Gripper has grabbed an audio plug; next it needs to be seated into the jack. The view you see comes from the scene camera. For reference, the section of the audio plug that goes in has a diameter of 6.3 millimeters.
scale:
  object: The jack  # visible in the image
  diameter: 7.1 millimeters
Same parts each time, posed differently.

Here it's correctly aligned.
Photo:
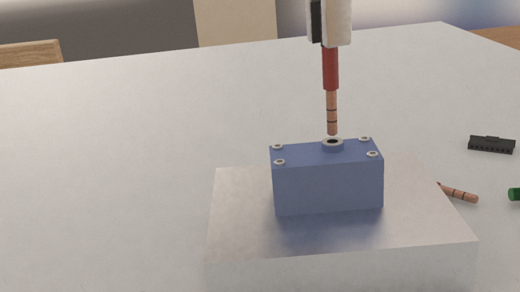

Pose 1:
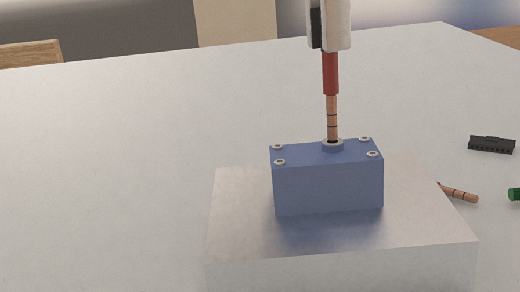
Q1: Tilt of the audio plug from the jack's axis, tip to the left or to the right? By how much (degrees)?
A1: 0°

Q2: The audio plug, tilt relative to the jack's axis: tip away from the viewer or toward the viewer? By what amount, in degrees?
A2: 2° toward

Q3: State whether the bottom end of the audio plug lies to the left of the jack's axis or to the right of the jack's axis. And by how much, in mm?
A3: 0 mm

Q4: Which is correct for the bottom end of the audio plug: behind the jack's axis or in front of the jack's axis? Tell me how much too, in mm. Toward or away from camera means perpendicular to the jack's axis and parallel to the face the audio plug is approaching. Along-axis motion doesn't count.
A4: 0 mm
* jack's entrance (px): [332, 141]
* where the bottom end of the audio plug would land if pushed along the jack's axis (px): [332, 141]

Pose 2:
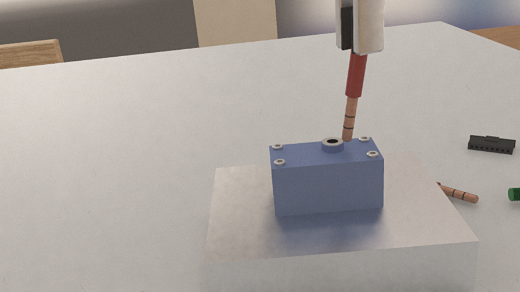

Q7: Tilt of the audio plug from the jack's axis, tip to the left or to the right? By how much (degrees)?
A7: 8° left

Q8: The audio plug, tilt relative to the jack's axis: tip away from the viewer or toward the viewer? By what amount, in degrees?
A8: 4° away

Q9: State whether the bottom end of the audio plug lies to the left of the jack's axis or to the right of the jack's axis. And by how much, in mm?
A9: 8 mm right

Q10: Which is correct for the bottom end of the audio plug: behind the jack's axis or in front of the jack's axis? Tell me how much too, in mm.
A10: 4 mm in front
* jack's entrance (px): [332, 141]
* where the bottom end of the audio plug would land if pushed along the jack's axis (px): [346, 143]

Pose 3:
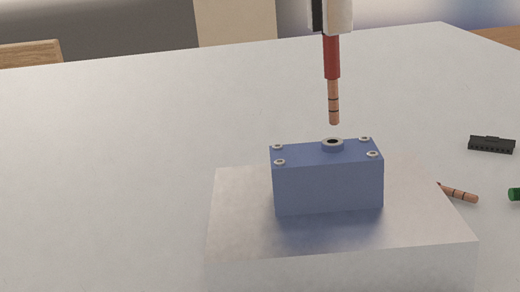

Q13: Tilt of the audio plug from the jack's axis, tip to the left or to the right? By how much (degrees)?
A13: 1° right

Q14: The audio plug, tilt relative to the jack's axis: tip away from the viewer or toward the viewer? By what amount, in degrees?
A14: 0°

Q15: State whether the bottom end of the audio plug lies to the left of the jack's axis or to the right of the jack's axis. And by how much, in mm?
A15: 1 mm right

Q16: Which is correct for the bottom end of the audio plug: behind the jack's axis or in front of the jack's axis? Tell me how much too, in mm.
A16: 1 mm behind
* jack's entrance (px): [332, 141]
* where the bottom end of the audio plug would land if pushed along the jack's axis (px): [334, 140]

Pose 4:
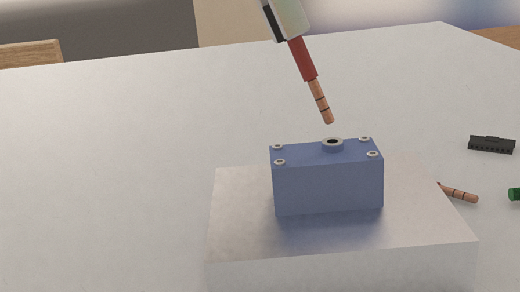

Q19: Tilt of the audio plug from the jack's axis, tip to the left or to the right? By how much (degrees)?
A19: 21° right

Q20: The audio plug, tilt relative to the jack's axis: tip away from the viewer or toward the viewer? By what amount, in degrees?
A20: 7° toward

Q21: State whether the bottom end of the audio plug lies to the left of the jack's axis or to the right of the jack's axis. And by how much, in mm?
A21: 1 mm left

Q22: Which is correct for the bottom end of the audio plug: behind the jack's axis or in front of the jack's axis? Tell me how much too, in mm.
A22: 2 mm behind
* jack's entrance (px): [332, 141]
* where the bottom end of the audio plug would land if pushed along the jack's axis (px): [330, 140]

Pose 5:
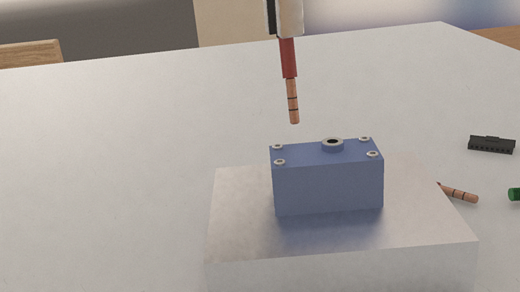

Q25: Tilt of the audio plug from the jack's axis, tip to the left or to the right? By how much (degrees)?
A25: 3° right

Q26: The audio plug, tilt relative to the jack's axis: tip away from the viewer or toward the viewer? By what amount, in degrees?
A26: 13° toward

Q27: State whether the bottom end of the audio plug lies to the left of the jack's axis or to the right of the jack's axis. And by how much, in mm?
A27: 23 mm left

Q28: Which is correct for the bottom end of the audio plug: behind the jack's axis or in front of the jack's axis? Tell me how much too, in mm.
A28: 14 mm behind
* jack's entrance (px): [332, 141]
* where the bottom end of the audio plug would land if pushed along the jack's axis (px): [295, 134]
